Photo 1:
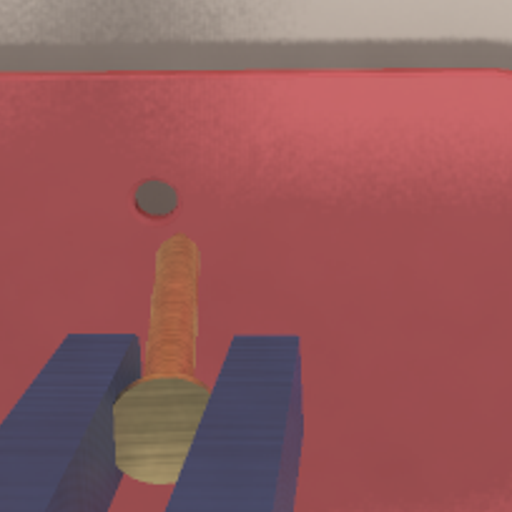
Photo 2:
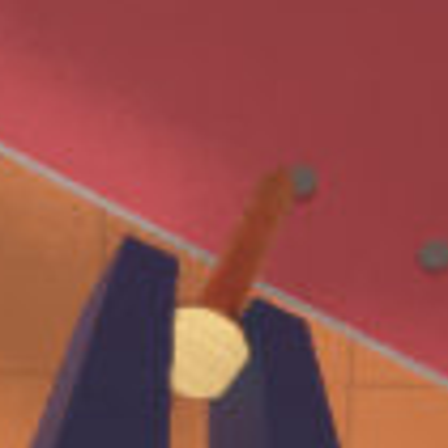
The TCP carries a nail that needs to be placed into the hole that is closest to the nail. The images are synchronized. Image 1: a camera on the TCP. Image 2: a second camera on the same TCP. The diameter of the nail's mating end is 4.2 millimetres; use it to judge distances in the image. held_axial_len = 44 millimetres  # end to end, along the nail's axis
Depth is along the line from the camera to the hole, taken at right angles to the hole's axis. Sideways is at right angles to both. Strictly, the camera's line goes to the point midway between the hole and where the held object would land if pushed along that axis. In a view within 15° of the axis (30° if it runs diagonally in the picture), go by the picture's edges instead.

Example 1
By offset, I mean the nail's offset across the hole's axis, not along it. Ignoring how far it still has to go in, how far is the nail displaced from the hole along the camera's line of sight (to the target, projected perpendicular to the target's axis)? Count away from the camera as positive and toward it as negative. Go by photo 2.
-3.4 mm
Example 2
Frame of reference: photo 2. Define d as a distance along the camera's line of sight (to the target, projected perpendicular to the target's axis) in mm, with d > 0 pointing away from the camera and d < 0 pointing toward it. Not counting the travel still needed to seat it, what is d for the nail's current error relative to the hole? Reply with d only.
-3.4
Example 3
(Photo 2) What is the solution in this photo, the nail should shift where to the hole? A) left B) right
B
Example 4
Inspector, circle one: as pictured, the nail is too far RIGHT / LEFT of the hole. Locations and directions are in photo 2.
Left
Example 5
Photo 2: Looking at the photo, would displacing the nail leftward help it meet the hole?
No
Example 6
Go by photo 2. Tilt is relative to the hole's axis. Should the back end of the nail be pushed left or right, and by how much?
Right, 8°
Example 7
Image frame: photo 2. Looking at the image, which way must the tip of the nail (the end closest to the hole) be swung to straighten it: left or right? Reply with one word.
left
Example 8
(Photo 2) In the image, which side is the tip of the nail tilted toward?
Right
